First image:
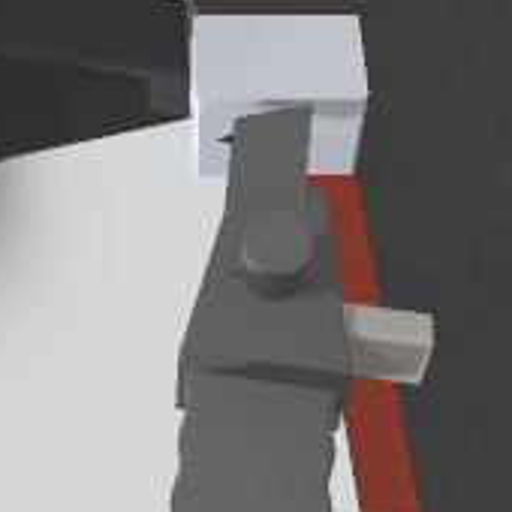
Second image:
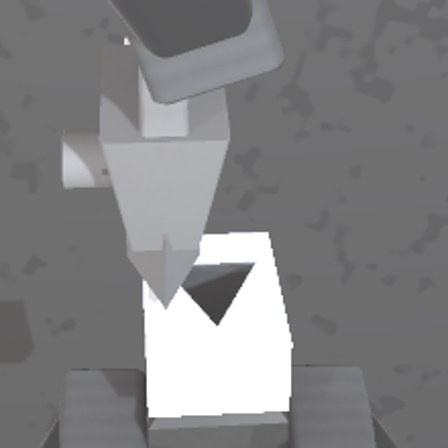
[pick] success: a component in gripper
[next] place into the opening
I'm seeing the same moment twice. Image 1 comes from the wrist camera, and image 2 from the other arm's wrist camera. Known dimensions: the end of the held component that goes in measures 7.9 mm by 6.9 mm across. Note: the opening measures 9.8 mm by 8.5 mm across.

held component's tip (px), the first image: (283, 123)
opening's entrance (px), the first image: (277, 139)
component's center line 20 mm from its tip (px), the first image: (266, 330)
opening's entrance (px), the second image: (212, 283)
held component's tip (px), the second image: (164, 274)
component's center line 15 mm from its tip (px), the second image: (163, 170)
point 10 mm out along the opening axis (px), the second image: (212, 206)
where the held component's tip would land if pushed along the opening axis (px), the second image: (164, 284)
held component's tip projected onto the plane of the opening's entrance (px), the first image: (282, 110)
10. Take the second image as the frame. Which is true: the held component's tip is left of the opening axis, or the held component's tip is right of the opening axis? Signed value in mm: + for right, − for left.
-5.0
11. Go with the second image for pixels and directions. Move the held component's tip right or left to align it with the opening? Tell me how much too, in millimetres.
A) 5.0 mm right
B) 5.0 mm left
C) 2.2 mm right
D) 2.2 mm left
A
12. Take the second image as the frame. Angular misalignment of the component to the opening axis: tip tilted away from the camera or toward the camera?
away
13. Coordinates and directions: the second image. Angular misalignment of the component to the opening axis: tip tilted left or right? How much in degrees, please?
0°
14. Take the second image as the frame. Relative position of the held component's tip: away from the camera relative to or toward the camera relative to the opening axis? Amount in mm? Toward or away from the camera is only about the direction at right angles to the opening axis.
0.2 mm toward
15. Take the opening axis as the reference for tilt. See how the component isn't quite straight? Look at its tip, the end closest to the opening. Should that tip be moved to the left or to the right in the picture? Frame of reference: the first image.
Left
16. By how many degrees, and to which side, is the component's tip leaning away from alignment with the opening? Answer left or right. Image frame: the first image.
8 degrees, right
